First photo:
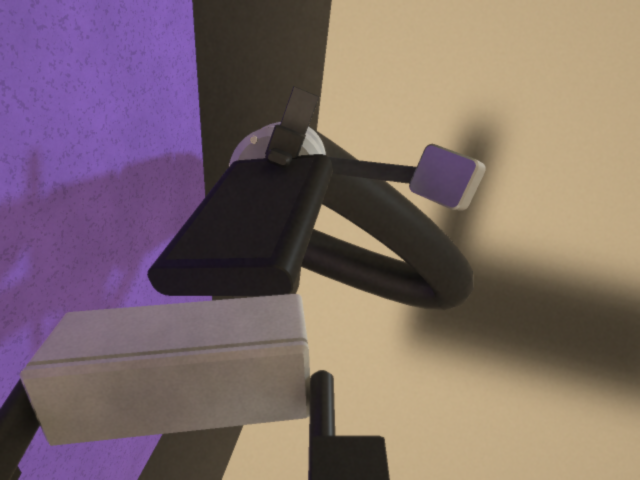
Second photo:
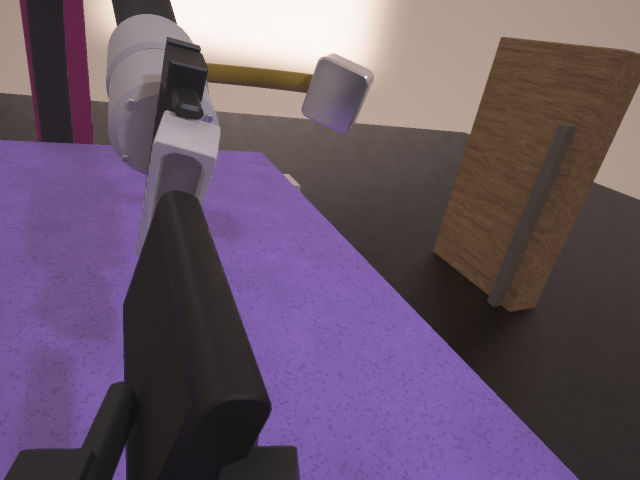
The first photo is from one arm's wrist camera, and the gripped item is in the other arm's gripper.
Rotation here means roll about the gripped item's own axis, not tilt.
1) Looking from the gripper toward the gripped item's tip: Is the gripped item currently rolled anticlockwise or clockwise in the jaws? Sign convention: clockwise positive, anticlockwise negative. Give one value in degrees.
29
